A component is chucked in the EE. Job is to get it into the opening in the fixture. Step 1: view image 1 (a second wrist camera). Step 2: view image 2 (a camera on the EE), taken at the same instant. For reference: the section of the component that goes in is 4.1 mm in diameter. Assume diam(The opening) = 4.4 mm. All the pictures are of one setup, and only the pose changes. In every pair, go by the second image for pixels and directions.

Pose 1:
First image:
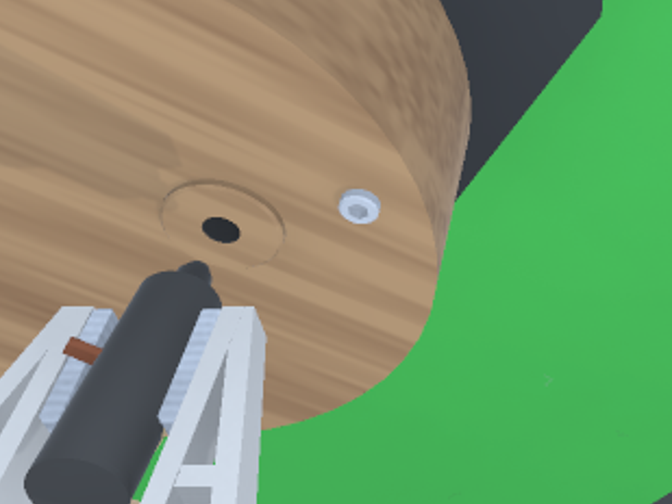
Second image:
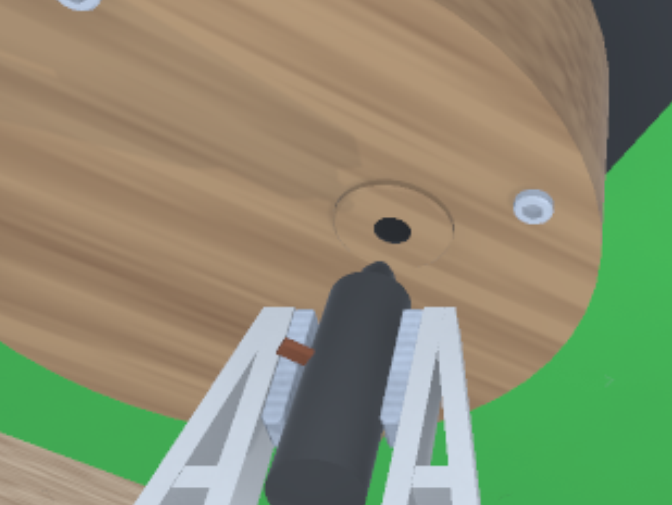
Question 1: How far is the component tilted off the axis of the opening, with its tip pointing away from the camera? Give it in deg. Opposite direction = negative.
9.7
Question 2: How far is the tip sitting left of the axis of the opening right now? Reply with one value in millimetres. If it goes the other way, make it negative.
0

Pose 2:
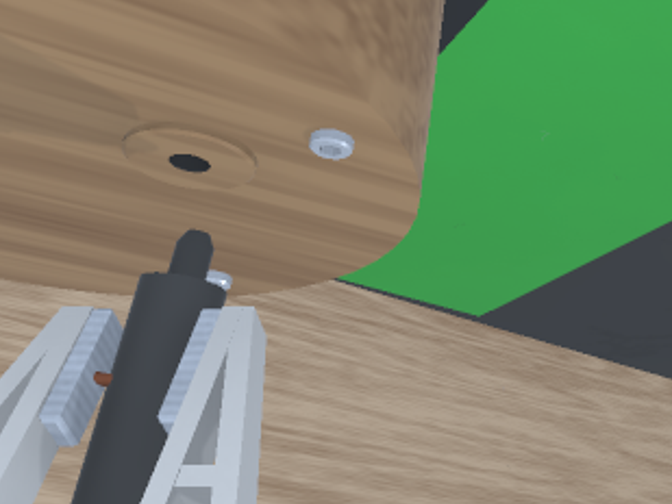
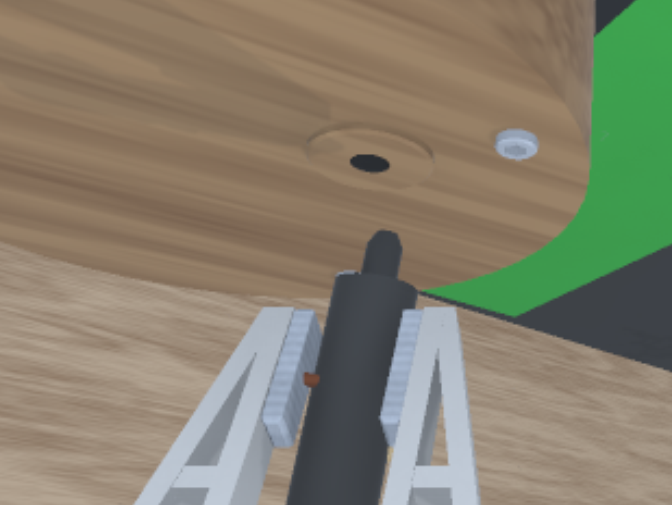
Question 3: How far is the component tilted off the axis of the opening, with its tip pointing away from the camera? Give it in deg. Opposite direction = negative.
-5.2
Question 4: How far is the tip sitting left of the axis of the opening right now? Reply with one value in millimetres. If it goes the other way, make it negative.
-3
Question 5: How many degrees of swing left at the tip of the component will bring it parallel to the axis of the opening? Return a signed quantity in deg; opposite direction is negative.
3.9
